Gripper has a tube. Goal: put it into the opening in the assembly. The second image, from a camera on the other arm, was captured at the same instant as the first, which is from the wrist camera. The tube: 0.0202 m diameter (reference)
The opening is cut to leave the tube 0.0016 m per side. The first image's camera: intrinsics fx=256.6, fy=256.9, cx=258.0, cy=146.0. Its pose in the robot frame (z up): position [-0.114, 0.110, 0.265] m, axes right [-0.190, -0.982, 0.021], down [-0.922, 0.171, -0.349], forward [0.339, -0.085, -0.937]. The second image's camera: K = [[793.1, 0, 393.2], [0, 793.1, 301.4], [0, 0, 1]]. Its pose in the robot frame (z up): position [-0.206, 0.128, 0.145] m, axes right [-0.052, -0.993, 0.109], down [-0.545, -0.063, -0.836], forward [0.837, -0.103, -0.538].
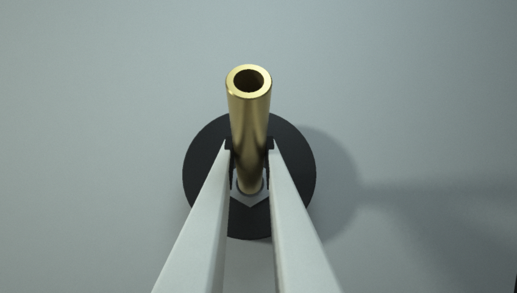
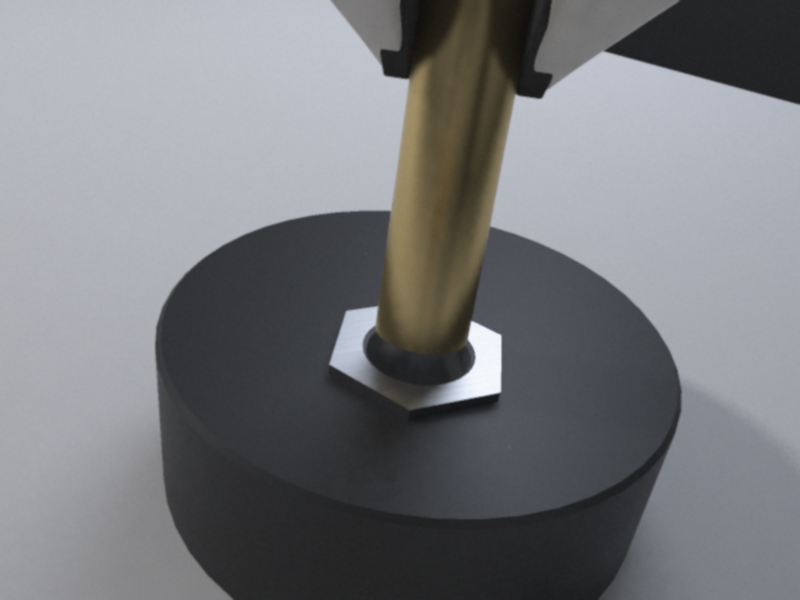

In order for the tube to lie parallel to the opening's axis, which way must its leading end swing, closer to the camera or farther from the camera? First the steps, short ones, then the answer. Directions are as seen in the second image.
If it were straight, the tube would be seen about 56° from end-on
It's seen about 63° from end-on
Its upper end leans 63 - 56 = 7° farther from the camera, so its leading end points closer to the camera
=> farther
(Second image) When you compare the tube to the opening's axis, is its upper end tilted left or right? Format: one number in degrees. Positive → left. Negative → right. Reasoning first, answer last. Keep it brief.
Leading end at [421, 331]
50 mm back along its center line: [460, 97]
If it were straight, that would be at [457, 105]
The difference has a component of 2.2 px right
At about 5.41 px/mm, that's 2.2 / 5.41 = 0.4 mm
Its upper end leans asin(0.4 / 50) = 0° that way
=> 0
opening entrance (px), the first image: [250, 182]
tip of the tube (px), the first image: [249, 182]
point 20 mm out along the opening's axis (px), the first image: [249, 177]
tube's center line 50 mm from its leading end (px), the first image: [249, 157]
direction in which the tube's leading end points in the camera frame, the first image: [-0.03, 0.47, 0.88]
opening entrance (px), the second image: [419, 349]
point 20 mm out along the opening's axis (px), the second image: [431, 271]
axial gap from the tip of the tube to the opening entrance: 5.6 mm
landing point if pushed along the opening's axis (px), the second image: [418, 351]
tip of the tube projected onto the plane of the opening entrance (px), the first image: [249, 184]
